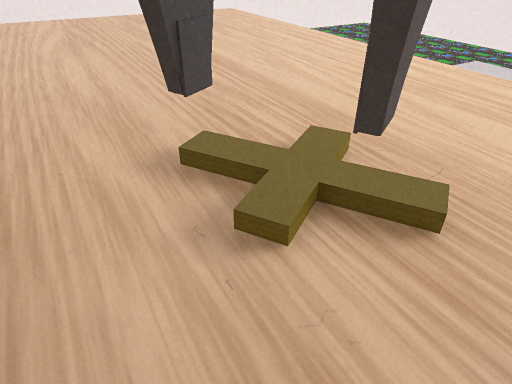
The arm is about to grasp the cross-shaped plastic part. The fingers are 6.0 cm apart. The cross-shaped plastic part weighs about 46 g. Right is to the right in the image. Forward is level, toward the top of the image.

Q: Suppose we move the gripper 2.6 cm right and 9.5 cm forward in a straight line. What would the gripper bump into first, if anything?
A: Nothing
